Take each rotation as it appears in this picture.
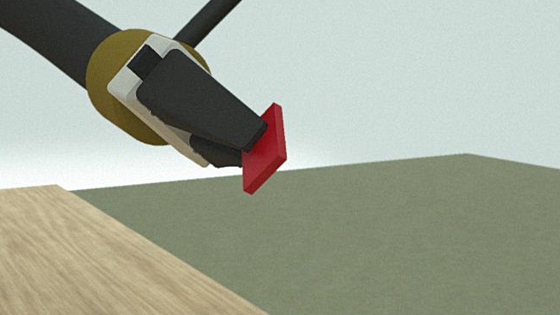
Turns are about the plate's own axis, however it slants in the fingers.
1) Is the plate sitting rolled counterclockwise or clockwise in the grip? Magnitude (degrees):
16 deg counterclockwise
